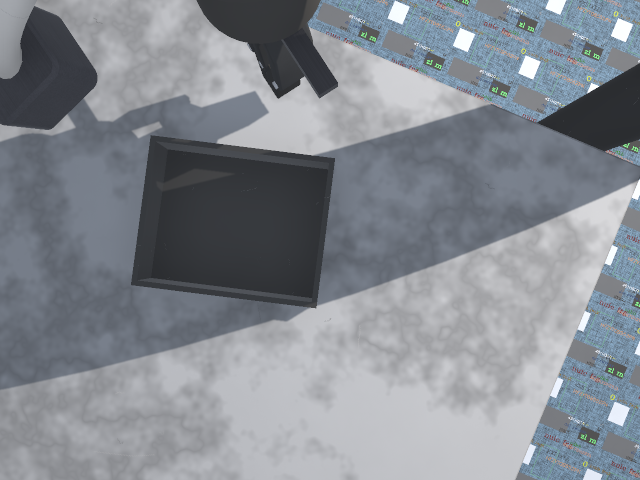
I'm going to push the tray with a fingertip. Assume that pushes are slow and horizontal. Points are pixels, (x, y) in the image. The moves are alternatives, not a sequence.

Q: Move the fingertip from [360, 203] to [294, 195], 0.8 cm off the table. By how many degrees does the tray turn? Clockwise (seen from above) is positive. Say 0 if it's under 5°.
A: -12

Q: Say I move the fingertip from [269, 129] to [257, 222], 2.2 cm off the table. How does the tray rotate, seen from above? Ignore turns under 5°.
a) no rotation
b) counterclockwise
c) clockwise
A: c

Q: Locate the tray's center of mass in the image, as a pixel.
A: [238, 223]

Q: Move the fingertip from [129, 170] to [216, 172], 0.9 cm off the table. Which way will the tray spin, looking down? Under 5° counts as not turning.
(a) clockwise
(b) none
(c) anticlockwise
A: a

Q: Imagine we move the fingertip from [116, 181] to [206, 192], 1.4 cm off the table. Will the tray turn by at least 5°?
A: Yes.

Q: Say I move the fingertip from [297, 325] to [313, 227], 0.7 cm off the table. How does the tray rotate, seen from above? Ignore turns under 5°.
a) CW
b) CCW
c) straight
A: b

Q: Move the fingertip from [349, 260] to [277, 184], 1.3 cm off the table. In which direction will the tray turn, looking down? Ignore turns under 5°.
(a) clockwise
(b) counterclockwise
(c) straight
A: b

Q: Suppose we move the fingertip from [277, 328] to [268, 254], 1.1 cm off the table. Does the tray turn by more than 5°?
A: Yes.

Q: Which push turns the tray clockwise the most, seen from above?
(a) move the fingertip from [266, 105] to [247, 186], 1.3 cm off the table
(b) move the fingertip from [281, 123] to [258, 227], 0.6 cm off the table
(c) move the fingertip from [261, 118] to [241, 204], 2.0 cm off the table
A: (b)

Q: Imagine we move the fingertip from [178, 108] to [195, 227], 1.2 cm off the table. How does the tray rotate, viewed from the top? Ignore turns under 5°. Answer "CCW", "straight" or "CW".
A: CCW

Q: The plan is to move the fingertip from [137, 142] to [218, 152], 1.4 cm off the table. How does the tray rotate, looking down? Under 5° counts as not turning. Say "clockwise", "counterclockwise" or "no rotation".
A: clockwise

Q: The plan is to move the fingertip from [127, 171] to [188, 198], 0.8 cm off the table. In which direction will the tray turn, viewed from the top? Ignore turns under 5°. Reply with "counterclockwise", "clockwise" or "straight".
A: straight

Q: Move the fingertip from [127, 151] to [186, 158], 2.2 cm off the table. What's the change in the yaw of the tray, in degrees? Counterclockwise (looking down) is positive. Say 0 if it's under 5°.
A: -14
